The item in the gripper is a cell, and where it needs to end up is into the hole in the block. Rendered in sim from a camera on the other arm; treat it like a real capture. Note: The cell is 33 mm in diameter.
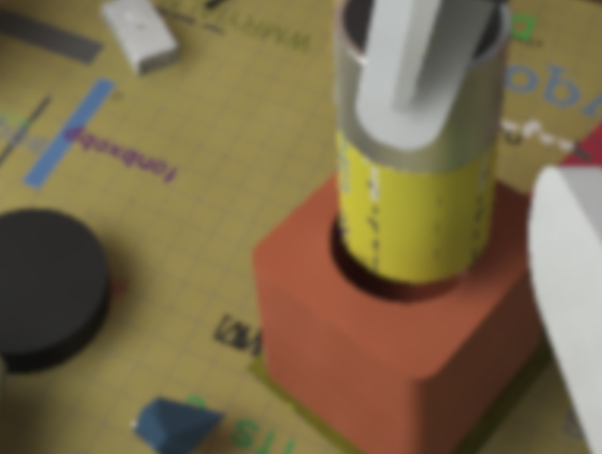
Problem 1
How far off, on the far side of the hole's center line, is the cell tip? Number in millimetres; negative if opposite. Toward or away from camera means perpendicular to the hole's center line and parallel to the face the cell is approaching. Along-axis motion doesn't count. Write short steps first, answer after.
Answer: Tip at (414, 222), hole at (402, 241)
Gap along the axis ≈ 8.1 mm
Pushed straight in, it lands at (413, 244)
Its miss has a component of 2.3 px towards the camera
Scale that way ≈ 3.47 px/mm
Offset = 2.3 / 3.47 = 0.7 mm
Answer: -0.7

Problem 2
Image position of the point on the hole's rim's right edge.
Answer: (477, 246)

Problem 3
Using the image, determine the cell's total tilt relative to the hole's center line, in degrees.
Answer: 0 degrees
